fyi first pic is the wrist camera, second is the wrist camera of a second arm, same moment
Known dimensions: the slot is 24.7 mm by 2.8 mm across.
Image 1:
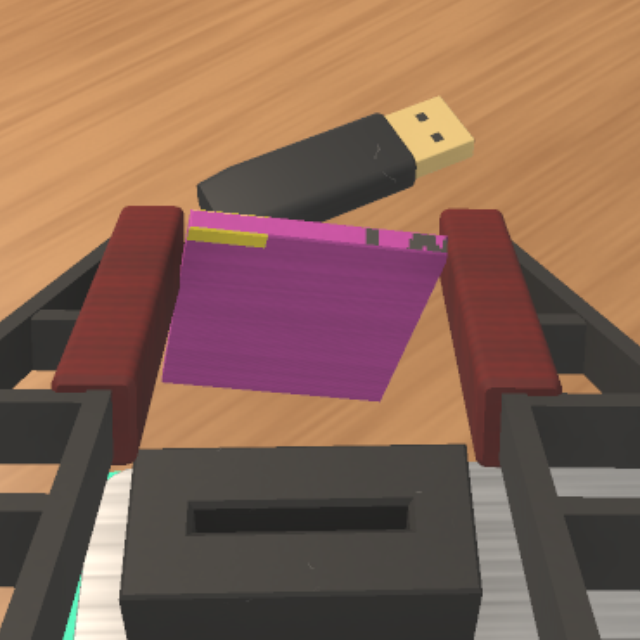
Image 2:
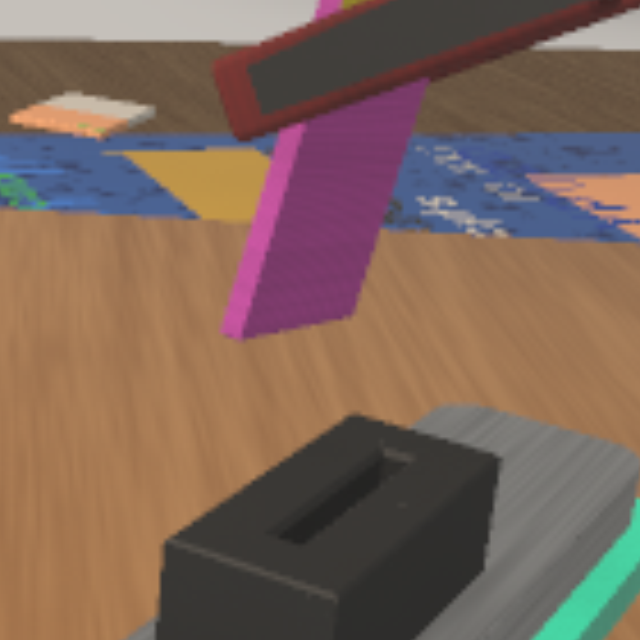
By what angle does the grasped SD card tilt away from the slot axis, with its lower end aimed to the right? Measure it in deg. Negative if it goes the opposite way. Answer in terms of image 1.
-9
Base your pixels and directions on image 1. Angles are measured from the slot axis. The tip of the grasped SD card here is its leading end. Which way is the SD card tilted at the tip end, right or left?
Left
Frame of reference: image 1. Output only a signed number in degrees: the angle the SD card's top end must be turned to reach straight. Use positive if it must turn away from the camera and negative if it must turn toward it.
8
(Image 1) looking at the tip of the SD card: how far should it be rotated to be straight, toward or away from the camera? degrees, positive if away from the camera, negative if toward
-8°
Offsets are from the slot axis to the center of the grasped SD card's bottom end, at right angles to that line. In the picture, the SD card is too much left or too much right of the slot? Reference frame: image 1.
Too much left
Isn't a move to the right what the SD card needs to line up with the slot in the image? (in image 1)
Yes
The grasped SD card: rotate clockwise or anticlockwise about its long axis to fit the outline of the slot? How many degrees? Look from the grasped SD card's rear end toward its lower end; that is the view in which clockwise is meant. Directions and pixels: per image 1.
anticlockwise, 1 degree
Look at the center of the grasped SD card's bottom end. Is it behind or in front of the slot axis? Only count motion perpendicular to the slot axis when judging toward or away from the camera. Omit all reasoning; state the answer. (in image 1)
behind
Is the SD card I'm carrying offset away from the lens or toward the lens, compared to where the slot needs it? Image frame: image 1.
It's offset away from the lens.
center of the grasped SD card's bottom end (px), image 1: [272, 383]
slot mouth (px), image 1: [301, 516]
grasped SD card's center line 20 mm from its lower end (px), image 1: [300, 295]
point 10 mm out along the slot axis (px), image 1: [301, 471]
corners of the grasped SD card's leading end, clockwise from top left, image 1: [163, 364], [379, 384], [379, 402], [161, 383]
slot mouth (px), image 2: [345, 492]
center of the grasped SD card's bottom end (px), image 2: [289, 325]
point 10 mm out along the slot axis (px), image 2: [357, 398]
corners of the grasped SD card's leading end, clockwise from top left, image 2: [219, 333], [334, 310], [352, 317], [239, 342]
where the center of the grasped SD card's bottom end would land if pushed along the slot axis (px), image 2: [272, 484]
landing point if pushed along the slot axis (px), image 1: [274, 463]
